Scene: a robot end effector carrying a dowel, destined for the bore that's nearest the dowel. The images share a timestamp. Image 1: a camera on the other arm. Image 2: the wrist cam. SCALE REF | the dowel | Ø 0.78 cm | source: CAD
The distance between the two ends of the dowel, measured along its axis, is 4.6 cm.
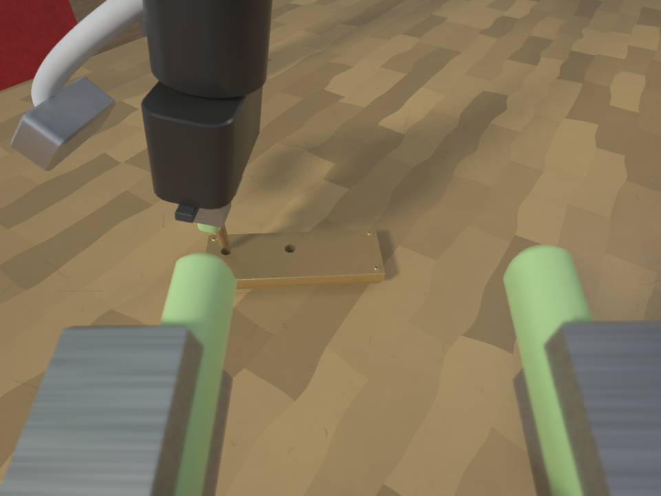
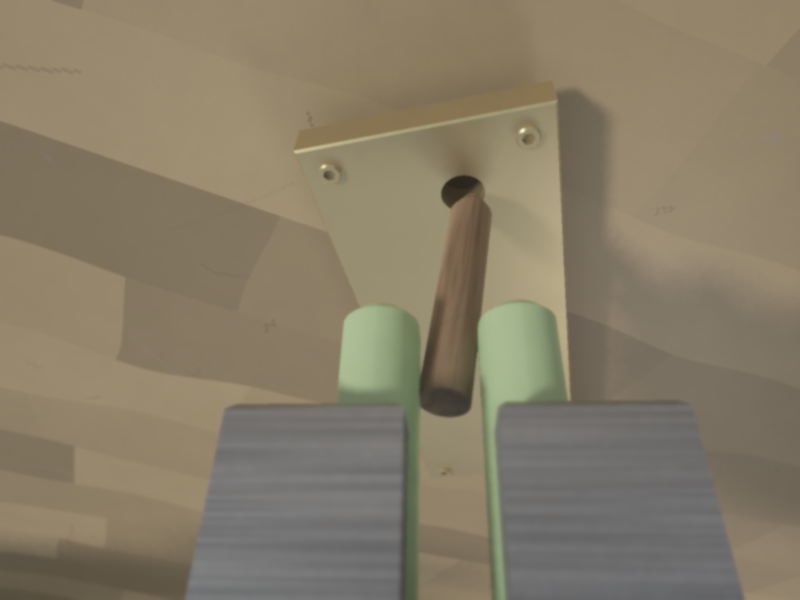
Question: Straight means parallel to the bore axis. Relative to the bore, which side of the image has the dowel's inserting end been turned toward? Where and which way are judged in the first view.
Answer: Right
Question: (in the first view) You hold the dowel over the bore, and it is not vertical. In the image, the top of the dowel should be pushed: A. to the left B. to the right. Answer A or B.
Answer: B
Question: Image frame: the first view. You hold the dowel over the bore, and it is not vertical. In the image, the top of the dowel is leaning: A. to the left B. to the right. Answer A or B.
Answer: A
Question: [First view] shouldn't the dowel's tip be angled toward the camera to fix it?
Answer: yes
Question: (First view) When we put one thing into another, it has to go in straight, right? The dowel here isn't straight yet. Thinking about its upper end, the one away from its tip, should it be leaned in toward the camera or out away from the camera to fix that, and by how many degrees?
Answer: Out away from the camera, 7 degrees.
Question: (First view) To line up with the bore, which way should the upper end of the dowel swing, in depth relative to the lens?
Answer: Away from the lens
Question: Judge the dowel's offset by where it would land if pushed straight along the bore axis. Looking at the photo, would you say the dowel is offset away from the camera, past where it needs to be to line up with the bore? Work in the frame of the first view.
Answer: Yes
